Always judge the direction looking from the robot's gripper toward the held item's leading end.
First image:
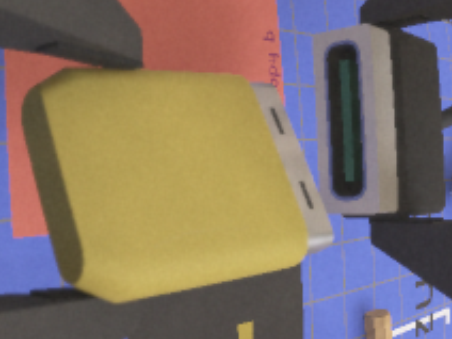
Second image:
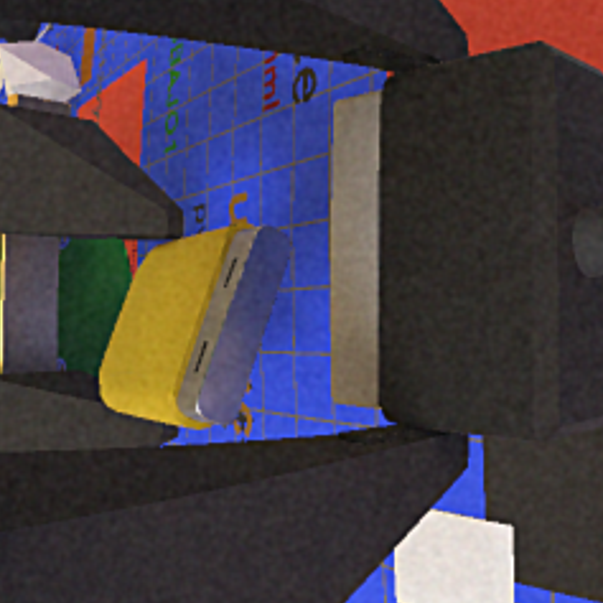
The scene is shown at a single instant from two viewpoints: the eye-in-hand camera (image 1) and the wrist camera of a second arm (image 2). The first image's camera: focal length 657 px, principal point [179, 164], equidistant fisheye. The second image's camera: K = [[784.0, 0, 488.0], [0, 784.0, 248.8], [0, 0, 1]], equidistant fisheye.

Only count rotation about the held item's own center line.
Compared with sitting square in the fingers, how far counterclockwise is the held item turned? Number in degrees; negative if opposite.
23
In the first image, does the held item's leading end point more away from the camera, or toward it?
Away
